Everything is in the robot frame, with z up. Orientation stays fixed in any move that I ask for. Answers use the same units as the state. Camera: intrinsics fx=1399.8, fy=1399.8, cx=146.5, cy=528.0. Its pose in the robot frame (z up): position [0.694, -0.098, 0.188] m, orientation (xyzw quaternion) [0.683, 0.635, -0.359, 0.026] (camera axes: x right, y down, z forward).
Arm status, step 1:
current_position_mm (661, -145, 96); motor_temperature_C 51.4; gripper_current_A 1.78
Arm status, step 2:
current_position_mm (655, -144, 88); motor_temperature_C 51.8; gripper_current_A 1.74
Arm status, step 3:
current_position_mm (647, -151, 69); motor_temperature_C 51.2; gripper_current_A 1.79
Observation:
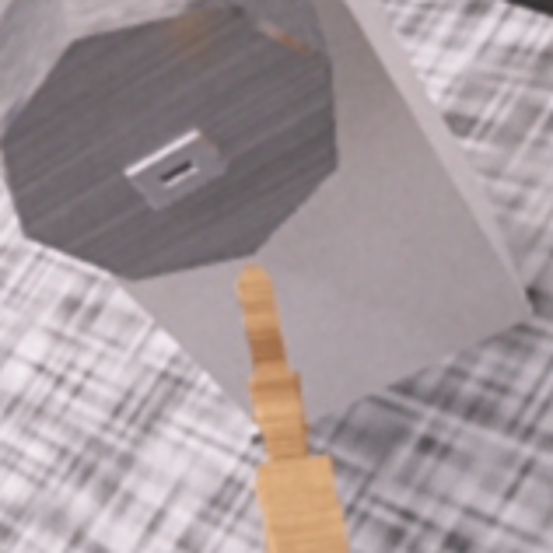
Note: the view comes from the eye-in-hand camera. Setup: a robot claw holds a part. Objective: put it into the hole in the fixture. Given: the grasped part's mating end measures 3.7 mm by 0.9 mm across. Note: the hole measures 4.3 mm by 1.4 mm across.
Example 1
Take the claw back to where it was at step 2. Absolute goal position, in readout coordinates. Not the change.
(655, -144, 88)
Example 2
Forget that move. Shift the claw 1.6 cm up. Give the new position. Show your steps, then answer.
Now at (647, -151, 69)
Move by (0, 0, 16)
x: 647 + 0 = 647
y: -151 + 0 = -151
z: 69 + 16 = 85
=> (647, -151, 85)
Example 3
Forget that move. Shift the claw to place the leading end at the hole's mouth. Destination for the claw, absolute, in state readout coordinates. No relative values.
(631, -160, 71)
